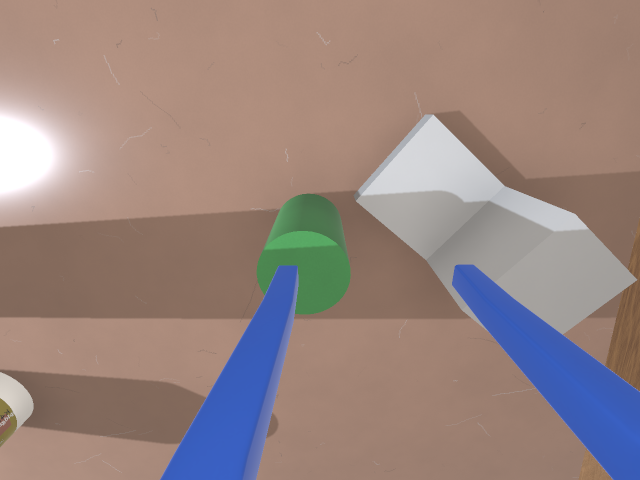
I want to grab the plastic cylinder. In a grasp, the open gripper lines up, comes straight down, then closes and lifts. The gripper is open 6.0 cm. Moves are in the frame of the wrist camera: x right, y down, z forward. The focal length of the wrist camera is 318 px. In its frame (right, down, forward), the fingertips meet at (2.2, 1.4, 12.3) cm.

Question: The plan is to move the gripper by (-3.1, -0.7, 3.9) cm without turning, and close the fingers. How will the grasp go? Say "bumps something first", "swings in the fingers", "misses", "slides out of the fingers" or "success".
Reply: success
